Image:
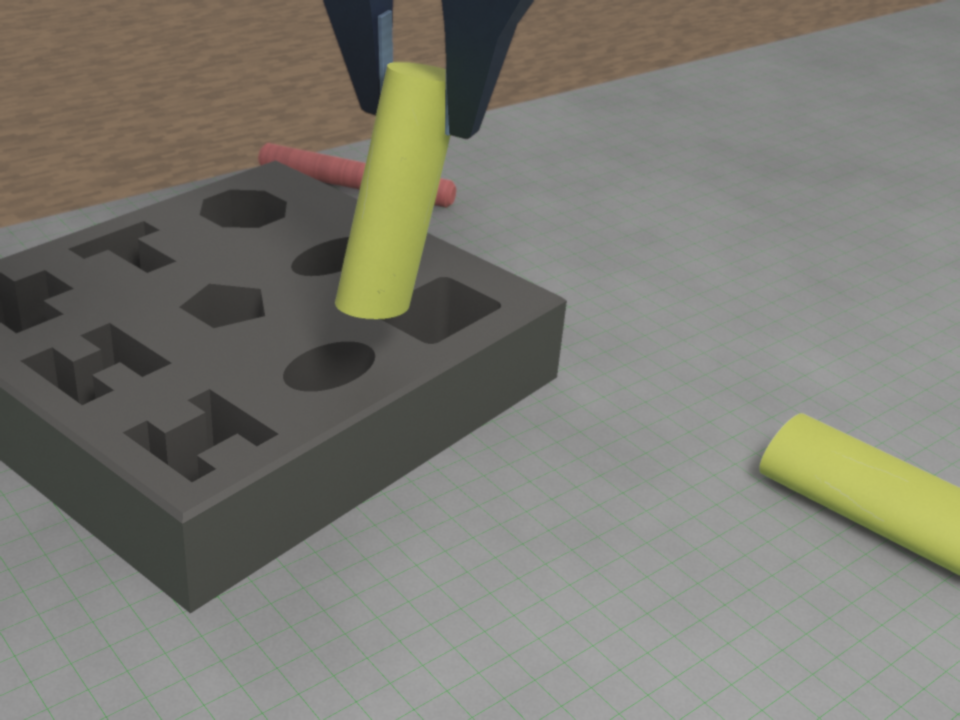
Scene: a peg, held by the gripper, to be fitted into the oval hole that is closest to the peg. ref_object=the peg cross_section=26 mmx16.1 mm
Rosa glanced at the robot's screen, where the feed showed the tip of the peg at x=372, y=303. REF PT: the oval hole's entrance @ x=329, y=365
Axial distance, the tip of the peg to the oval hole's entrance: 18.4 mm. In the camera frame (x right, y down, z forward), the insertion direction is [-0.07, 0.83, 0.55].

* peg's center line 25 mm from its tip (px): x=394, y=210
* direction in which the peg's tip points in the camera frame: [-0.25, 0.90, 0.36]
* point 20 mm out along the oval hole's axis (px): x=330, y=299
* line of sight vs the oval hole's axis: 56 degrees
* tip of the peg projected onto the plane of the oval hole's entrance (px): x=371, y=363
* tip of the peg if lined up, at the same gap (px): x=330, y=305
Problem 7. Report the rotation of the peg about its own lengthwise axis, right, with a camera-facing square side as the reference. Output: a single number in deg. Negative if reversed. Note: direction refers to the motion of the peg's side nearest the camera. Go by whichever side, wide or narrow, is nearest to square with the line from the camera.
-26
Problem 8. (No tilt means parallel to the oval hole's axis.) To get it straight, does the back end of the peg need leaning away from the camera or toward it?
Toward the camera
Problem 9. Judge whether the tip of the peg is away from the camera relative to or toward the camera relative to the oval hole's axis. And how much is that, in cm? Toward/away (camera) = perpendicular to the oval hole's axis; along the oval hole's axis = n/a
away, 0.1 cm
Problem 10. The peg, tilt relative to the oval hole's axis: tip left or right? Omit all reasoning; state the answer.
left
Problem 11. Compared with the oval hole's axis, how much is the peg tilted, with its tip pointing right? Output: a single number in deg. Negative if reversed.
-11
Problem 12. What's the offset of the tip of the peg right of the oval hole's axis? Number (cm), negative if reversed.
1.1
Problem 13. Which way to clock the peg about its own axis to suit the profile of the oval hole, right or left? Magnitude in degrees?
left, 13 degrees
